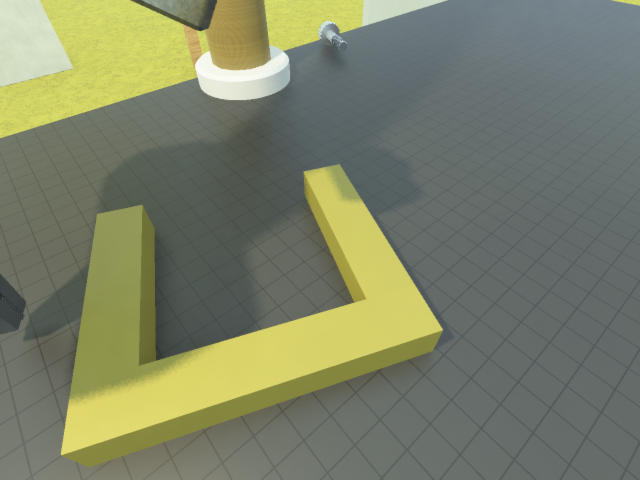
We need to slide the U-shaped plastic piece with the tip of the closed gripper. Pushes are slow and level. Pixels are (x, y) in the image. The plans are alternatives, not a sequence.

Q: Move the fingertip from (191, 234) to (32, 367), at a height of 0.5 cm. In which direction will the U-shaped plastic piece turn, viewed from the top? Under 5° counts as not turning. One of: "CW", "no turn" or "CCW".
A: CCW

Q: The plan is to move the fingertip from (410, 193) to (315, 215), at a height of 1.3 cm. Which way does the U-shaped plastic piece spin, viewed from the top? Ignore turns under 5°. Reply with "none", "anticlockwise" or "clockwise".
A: anticlockwise

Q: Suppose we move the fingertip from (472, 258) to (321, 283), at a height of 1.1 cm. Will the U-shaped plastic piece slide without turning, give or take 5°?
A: Yes

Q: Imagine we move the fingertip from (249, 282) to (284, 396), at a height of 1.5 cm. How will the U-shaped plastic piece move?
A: It slides along with almost no turn.

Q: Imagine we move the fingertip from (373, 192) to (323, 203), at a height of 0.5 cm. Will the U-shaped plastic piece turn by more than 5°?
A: Yes

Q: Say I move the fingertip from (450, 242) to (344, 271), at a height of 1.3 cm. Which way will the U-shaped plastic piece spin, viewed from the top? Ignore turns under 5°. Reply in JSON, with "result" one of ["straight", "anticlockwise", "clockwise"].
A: {"result": "straight"}
